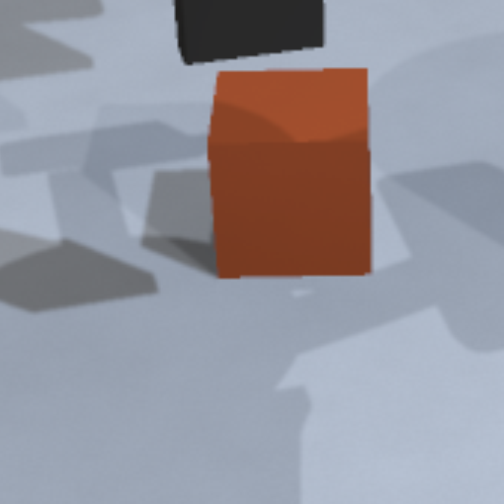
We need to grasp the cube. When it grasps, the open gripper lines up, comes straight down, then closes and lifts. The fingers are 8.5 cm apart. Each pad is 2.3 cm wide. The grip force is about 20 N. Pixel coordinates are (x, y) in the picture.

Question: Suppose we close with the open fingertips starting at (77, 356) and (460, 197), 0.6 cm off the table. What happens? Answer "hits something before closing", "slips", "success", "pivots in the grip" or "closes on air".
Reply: slips
